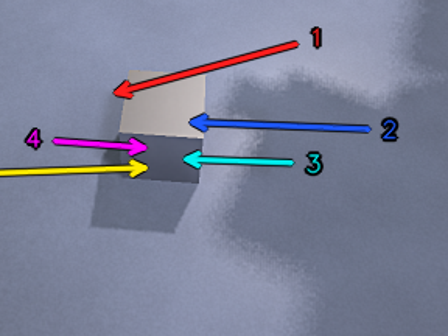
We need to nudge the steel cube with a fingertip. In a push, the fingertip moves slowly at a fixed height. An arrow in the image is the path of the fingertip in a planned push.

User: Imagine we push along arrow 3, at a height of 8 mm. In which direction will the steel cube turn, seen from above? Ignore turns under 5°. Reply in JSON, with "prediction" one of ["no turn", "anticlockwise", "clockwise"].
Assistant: {"prediction": "clockwise"}
